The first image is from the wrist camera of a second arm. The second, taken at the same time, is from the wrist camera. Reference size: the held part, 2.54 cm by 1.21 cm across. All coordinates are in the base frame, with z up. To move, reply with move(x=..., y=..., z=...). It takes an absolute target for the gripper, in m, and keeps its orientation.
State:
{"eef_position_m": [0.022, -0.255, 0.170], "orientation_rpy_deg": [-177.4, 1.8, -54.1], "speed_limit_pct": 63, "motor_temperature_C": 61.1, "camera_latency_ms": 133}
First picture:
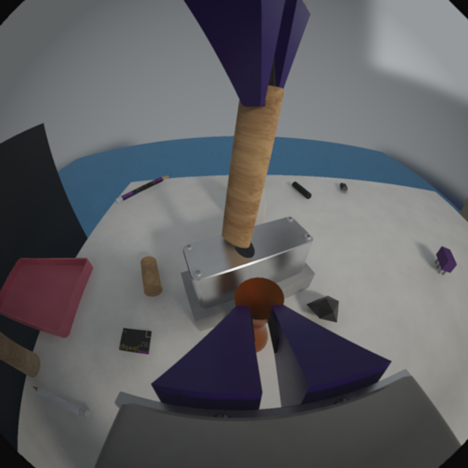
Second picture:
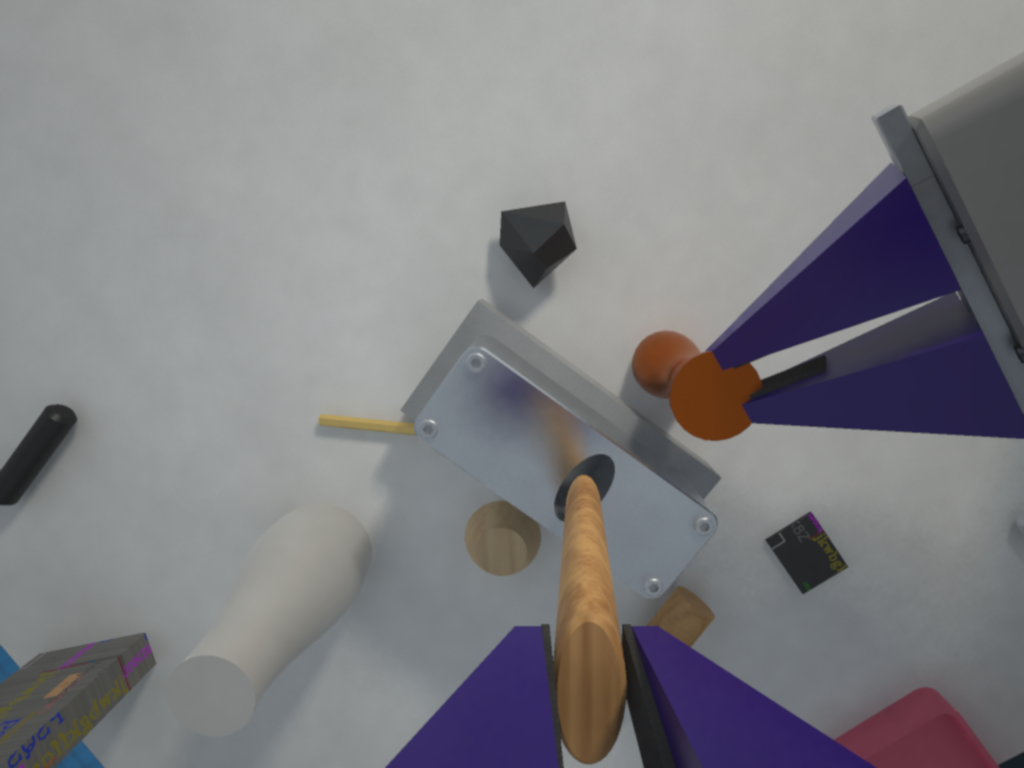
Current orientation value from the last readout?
[-177.4, 1.8, -54.1]
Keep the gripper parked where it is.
move(x=0.022, y=-0.255, z=0.170)
